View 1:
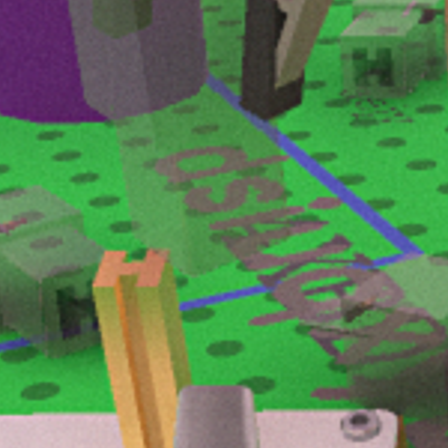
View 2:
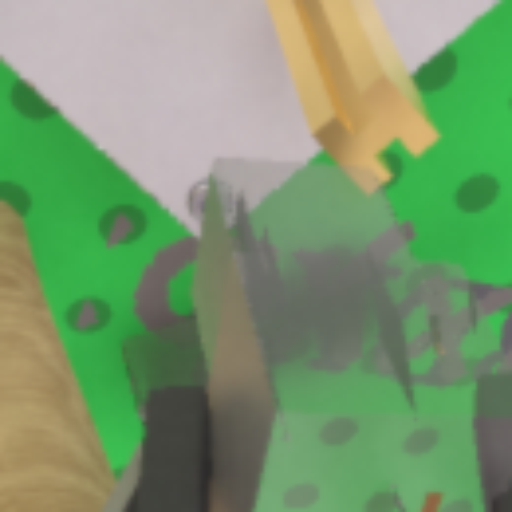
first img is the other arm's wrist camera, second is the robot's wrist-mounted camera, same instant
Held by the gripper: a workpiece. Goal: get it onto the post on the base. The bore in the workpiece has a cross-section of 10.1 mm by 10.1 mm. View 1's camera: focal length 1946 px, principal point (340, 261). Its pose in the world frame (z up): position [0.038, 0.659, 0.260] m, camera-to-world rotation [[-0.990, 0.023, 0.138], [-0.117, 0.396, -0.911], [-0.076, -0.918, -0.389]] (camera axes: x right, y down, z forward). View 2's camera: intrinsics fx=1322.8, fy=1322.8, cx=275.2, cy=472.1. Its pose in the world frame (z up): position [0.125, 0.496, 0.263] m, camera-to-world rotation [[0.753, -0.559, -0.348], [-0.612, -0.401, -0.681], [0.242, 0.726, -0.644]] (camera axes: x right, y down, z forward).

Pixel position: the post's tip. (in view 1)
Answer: (131, 268)
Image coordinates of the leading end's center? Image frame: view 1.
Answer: (212, 237)
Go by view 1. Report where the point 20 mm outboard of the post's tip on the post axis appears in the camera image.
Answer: (108, 144)
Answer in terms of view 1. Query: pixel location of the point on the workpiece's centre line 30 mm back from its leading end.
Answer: (183, 35)
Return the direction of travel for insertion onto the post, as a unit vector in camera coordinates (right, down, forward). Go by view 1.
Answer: [0.10, 0.84, 0.54]
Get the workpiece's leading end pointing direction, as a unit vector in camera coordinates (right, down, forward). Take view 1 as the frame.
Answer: [0.09, 0.87, 0.49]
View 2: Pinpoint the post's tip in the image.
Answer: (376, 136)
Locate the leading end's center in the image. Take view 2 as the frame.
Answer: (281, 234)
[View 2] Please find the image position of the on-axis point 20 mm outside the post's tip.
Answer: (418, 238)
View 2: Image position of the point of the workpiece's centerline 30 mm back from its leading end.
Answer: (345, 429)
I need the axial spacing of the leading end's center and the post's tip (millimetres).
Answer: 5.5 mm
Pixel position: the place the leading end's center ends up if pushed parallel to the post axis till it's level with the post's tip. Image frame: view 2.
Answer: (274, 207)
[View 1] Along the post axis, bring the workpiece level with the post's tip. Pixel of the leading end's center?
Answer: (217, 270)
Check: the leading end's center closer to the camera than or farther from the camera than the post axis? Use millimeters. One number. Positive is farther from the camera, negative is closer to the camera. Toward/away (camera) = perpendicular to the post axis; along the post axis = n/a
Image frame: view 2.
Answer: +3.7
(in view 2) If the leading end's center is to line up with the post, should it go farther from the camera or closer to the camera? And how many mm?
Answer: closer, 3.7 mm
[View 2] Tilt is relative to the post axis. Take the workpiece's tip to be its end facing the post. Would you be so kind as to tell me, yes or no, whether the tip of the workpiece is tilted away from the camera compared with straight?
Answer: No
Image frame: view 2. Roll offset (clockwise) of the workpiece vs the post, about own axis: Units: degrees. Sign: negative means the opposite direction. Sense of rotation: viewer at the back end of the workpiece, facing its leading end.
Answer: -39.7
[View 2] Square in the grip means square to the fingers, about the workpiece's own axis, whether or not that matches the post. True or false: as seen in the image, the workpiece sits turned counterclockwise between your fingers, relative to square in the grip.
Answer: False
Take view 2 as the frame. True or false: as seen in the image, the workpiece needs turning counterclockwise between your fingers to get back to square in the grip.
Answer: True
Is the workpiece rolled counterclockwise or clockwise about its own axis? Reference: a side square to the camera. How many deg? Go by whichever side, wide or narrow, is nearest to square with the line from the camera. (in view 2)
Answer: clockwise, 25.7°
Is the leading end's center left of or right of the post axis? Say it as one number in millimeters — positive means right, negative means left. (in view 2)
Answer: -12.0
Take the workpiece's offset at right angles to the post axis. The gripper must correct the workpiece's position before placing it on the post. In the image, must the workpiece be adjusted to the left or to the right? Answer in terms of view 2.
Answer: To the right
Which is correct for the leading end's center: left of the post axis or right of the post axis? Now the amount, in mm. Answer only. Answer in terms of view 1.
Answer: right, 11.8 mm
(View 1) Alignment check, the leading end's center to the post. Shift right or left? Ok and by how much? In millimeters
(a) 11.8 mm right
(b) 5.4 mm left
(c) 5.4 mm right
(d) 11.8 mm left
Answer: d
